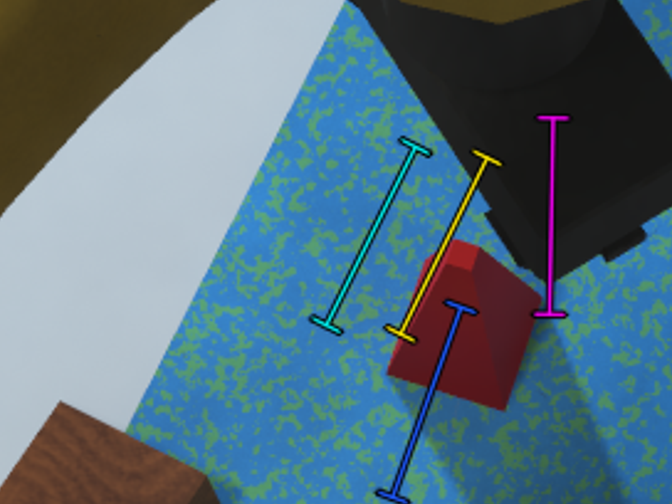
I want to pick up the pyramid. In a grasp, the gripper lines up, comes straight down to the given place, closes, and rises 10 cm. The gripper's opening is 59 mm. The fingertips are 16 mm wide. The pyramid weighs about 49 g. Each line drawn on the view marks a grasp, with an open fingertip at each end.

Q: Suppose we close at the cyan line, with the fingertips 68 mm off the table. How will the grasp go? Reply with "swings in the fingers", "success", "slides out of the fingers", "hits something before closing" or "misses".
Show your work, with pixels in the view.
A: Open fingertips: (326, 325) and (415, 146)
Way in: clear.
Between the pads: nothing. They close 13 mm to the side of it.
Answer: misses
